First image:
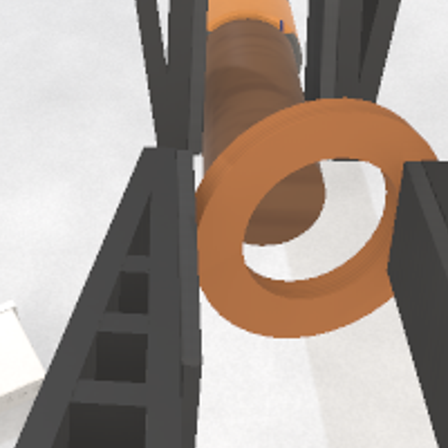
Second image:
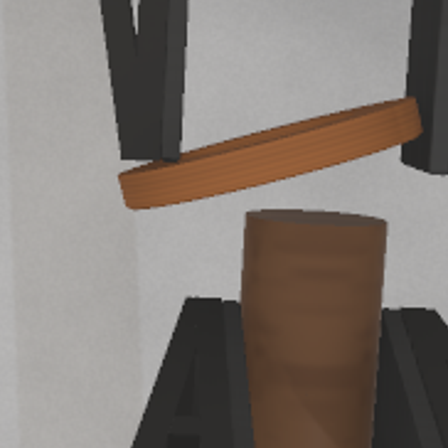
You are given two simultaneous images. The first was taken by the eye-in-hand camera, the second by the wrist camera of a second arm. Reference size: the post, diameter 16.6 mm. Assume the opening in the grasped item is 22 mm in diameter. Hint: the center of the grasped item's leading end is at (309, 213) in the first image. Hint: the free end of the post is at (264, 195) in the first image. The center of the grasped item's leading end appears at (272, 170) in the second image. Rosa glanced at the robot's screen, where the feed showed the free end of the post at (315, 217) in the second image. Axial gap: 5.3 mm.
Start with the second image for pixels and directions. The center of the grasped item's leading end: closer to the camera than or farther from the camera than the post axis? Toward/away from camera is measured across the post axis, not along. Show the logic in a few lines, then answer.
The second image: leading end at (272, 170), post at (315, 217)
The first image: leading end at (309, 213), post at (264, 195)
Let g be the gap along the axis, d the offset away from the second image's camera, and s the offset to the right in the second image
s ≈ -5.4 mm
In the second image it looks 5.1 mm out along the axis: 0.99 g + 0.1 d = 5.1
In the first image it looks 3.0 mm out along the axis: 0.53 g + 0.81 d - 0.26 s = 3.0
Solving: g = 5.3 mm, d = -1.5 mm
So: closer

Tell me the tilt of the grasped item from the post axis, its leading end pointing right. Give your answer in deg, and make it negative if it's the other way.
+18

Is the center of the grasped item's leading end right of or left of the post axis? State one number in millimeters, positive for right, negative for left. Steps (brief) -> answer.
Leading end at (272, 170), post at (315, 217)
Gap along the axis ≈ 5.3 mm
Pushed straight on, it lands at (269, 215)
Its miss has a component of 46.3 px left
Scale that way ≈ 8.64 px/mm
Offset = 46.3 / 8.64 = 5.4 mm
So: -5.4
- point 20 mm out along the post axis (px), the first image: (277, 282)
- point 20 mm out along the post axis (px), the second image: (327, 44)
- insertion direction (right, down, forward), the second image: [-0.05, 0.99, 0.13]
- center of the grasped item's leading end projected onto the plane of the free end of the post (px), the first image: (305, 192)

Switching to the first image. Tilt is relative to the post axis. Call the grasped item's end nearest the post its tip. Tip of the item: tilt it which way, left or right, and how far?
17° to the right
